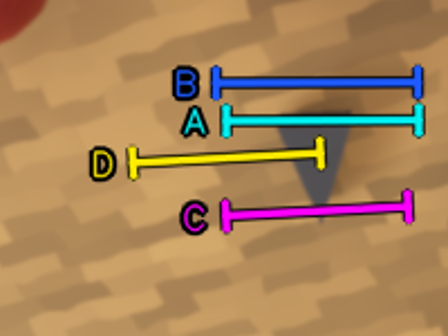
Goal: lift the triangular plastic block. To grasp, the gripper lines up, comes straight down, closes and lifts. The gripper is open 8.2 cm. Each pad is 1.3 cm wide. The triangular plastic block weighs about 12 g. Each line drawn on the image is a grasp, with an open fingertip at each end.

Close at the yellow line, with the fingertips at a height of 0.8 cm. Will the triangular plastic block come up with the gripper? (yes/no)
no
